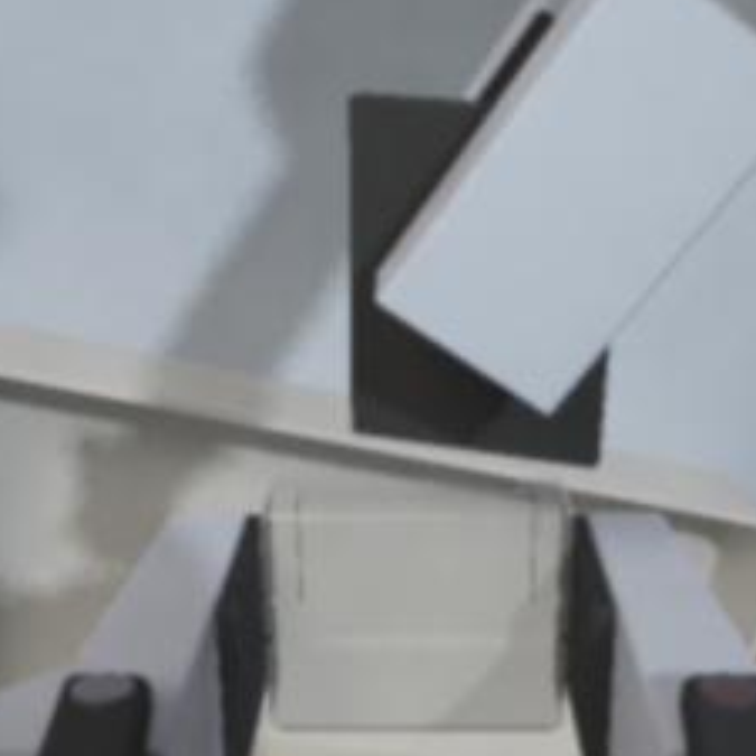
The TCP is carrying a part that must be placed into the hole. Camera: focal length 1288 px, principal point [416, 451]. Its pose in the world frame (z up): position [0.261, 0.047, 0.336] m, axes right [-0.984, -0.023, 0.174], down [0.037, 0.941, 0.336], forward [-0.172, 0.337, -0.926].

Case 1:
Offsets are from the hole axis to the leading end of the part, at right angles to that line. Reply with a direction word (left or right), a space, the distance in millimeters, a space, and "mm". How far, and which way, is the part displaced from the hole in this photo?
right 6 mm
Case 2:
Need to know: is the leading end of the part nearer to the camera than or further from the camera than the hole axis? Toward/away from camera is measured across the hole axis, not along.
nearer
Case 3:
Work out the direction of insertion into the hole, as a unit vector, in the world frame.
[-0.03, 1.00, -0.05]
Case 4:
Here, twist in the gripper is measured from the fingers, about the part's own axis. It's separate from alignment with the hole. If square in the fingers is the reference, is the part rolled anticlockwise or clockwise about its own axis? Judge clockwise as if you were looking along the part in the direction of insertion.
clockwise
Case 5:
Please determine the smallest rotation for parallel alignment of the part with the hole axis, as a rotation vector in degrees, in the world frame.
[2, 0, 1]
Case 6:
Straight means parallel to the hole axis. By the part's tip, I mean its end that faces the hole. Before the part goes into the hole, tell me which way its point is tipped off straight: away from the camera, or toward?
Away
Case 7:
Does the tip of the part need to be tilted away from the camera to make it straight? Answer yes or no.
no
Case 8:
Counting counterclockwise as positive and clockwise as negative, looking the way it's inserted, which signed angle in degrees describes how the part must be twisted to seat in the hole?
18°
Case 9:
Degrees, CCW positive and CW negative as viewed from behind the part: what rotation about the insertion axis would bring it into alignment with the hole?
18°
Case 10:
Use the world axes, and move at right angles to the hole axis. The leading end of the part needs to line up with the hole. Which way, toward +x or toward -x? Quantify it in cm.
0.4 cm +x
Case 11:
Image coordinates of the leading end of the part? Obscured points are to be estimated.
[473, 447]
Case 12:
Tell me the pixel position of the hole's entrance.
[416, 495]
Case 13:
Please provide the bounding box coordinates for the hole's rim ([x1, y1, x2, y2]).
[295, 490, 536, 501]
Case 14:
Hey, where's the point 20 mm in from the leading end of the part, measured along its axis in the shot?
[480, 241]
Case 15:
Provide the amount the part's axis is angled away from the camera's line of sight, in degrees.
65
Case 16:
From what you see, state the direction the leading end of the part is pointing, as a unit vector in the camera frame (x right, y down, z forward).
[-0.02, 0.91, 0.42]
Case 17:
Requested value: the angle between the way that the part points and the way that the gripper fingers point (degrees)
34
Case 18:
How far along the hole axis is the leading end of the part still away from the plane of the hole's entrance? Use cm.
0.9 cm
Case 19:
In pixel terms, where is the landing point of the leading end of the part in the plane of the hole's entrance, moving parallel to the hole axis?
[471, 536]
